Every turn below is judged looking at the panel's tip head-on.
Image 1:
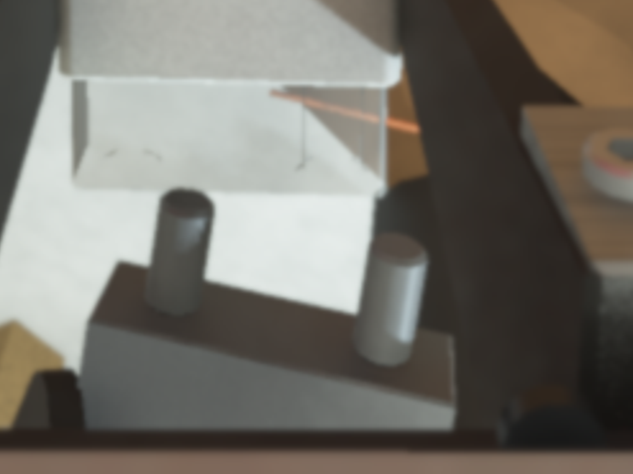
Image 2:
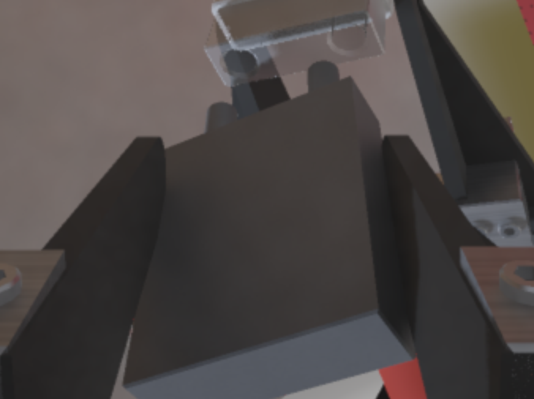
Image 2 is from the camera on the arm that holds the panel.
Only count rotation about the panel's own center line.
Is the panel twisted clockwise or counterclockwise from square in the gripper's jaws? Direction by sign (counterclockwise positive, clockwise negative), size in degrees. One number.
-27
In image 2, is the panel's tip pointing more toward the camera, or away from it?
Away
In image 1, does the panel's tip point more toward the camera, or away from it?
Toward
